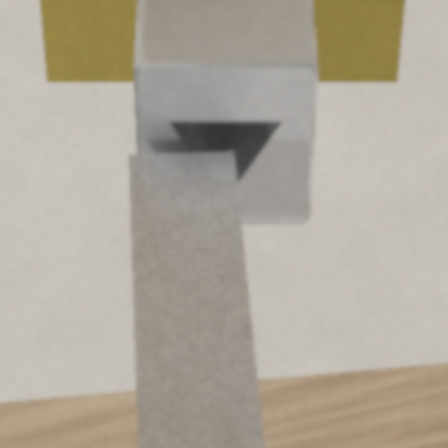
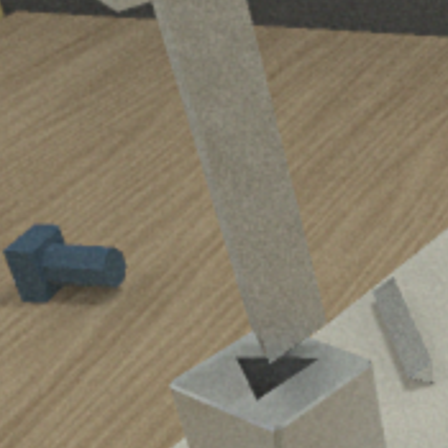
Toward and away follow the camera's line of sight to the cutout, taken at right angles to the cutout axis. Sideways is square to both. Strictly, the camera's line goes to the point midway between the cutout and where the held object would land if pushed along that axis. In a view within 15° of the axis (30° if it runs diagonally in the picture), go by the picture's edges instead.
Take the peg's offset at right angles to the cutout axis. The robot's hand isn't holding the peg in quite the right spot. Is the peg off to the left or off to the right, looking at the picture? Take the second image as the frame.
It's off to the right.
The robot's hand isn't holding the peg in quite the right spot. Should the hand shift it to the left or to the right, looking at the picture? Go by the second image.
It should shift it to the left.
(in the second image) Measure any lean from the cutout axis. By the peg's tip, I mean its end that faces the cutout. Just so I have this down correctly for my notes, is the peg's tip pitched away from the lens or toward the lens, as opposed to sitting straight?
Away
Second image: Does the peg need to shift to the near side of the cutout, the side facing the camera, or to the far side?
near
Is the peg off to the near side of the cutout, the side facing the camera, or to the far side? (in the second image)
far
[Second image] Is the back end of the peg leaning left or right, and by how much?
Left, 2°
